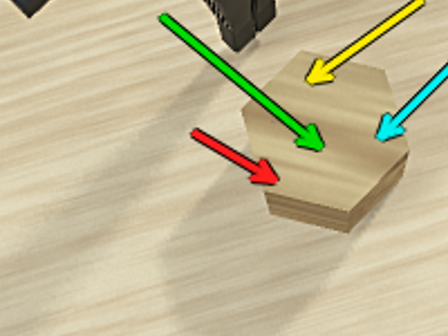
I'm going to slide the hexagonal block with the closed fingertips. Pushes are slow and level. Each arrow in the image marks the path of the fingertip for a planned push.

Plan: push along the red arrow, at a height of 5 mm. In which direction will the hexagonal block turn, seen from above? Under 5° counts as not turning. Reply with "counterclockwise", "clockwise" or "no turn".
counterclockwise
